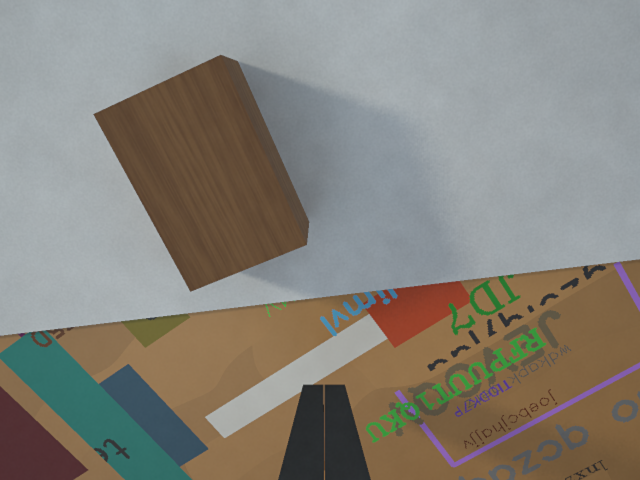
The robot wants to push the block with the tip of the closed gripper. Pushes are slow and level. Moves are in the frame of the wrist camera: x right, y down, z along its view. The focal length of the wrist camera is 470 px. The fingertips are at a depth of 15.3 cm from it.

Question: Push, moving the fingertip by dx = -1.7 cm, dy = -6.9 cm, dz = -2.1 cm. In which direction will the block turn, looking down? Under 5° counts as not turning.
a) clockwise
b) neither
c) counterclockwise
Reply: c
